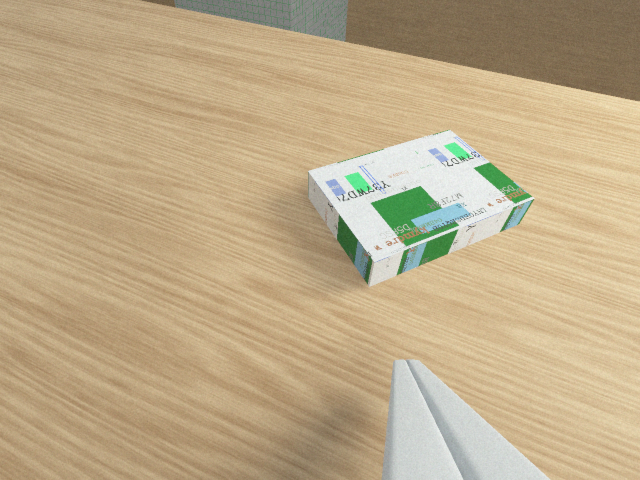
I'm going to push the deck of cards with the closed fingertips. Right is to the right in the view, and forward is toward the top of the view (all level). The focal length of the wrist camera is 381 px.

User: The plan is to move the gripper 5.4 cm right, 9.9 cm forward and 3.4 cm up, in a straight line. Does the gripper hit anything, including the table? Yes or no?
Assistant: No

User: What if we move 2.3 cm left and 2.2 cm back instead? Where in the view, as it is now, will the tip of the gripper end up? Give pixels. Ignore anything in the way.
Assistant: (339, 435)

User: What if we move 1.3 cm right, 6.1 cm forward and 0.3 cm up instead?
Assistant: (414, 228)

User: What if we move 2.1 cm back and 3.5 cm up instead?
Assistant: (445, 396)

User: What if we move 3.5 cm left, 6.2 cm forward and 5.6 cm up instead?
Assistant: (304, 119)
